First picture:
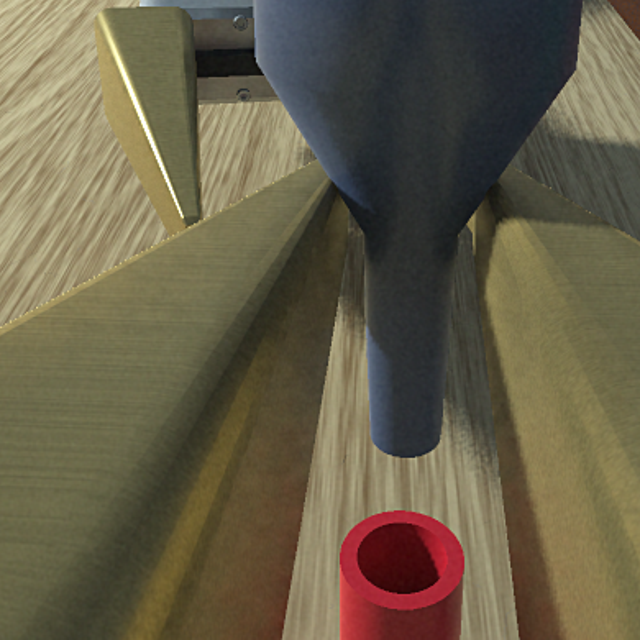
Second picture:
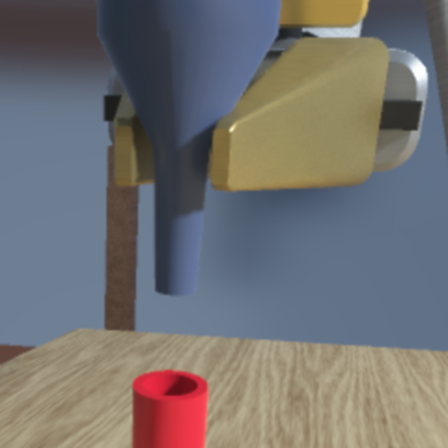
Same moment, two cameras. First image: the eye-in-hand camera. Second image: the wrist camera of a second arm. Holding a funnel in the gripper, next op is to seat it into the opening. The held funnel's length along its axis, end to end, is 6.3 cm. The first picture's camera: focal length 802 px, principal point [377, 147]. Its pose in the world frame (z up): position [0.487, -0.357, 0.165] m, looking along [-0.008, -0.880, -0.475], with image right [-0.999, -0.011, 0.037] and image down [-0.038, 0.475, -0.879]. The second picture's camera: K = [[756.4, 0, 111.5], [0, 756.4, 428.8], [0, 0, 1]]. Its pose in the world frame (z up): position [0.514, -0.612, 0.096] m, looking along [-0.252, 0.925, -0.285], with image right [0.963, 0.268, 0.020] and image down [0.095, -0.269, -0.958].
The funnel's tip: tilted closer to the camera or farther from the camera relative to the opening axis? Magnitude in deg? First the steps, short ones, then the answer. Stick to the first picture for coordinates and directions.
If it were straight, the funnel would be seen about 53° from end-on
It's seen about 51° from end-on
Its rear end leans 53 - 51 = 2° closer to the camera, so its tip points farther from the camera
=> Farther, 2°

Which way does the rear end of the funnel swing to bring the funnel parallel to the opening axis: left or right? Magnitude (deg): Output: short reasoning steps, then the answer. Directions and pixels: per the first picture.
Tip at [405, 433]
50 mm back along its center line: [414, 82]
If it were straight, that would be at [414, 79]
The difference has a component of 0.4 px right
At about 8.47 px/mm, that's 0.4 / 8.47 = 0.0 mm
Its rear end leans asin(0.0 / 50) = 0° that way
=> 0°

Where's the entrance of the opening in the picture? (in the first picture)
[401, 556]

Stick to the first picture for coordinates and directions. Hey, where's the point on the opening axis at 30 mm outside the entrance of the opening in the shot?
[406, 383]

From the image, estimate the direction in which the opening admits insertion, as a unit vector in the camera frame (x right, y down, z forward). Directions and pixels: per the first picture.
[-0.01, 0.95, 0.31]

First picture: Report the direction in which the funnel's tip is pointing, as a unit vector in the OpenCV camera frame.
[-0.01, 0.94, 0.33]

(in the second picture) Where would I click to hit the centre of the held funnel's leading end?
[175, 290]

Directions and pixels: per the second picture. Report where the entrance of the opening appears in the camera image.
[170, 384]

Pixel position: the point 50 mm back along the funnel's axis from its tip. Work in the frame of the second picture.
[185, 51]

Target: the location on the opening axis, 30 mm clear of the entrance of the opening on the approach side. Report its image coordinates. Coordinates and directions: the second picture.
[174, 263]

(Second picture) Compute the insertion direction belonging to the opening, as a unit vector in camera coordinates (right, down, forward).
[0.00, 0.89, 0.46]

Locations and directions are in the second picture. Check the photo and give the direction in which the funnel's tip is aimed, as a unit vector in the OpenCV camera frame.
[-0.01, 0.90, 0.43]

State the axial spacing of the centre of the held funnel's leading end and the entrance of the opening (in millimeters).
23.3 mm

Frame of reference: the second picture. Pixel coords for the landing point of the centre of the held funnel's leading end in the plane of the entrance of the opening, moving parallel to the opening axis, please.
[172, 381]

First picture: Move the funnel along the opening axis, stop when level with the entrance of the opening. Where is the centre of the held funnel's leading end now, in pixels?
[402, 567]
